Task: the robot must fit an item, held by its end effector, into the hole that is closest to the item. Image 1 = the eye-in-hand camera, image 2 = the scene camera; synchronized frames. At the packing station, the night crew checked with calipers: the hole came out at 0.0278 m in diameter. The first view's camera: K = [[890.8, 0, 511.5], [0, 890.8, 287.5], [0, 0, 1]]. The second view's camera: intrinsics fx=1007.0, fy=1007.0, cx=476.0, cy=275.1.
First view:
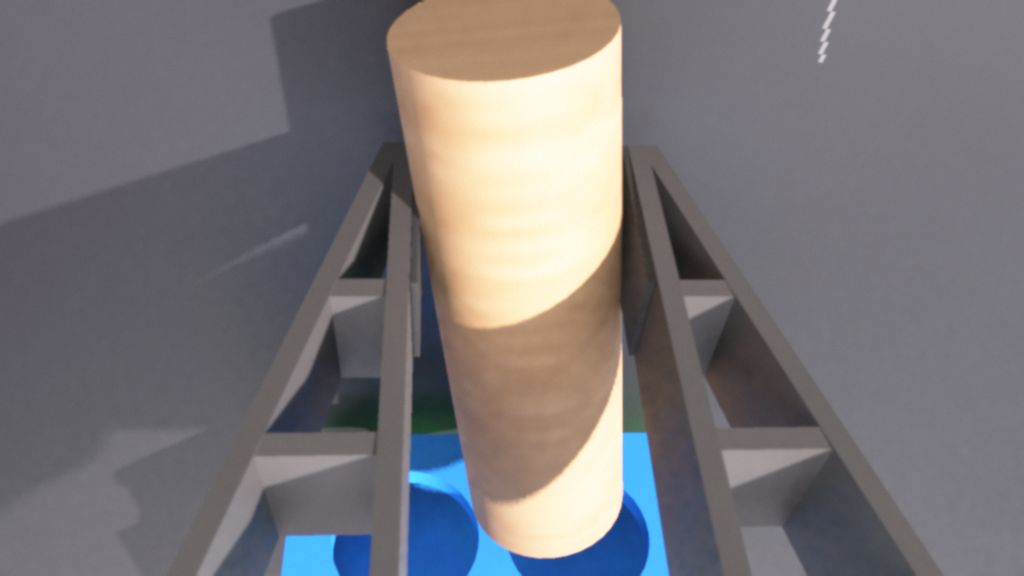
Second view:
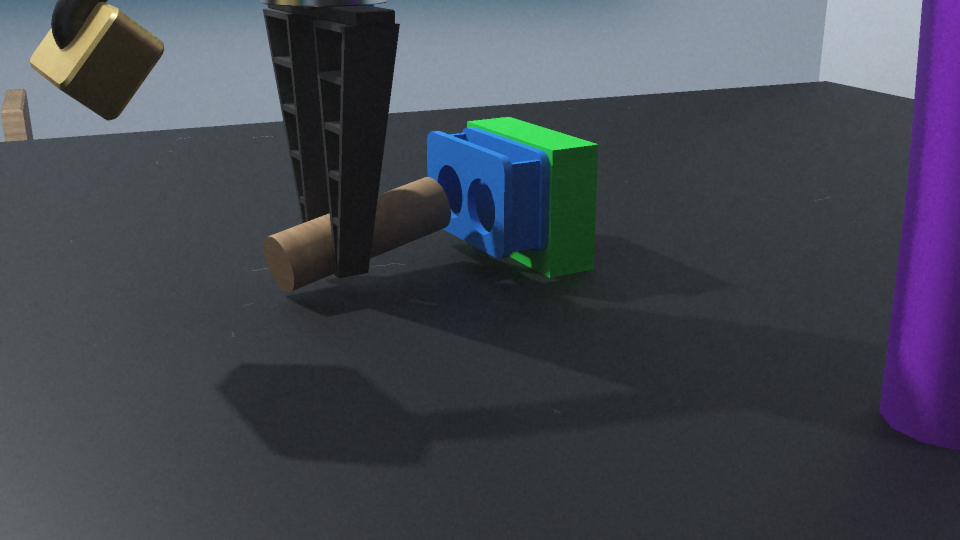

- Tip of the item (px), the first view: x=546, y=491
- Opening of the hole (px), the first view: x=577, y=534
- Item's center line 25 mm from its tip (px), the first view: x=537, y=398
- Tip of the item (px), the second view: x=434, y=202
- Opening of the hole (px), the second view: x=449, y=191
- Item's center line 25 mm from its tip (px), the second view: x=393, y=218
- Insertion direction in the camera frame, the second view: [0.87, -0.17, 0.46]
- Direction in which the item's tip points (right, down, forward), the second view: [0.78, -0.35, 0.52]
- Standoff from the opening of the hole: 0.0125 m
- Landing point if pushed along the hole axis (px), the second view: x=456, y=199
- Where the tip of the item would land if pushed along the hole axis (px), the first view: x=539, y=522
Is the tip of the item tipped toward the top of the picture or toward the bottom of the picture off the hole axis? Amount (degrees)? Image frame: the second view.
11° up
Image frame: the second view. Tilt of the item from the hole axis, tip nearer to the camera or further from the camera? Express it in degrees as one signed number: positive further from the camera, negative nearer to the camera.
5
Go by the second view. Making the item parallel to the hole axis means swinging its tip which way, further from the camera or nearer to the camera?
Nearer
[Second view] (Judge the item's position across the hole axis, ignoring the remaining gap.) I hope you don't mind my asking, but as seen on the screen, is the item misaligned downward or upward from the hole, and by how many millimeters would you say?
Downward, 4.5 mm
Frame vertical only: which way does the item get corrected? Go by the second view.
Toward the top
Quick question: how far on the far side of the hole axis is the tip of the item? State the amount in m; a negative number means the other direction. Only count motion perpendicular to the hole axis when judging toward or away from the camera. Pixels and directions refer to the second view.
-0.0061
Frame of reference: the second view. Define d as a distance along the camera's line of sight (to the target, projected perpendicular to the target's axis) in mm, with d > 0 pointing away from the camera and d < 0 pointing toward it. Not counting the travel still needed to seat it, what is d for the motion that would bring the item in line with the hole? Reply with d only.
6.1
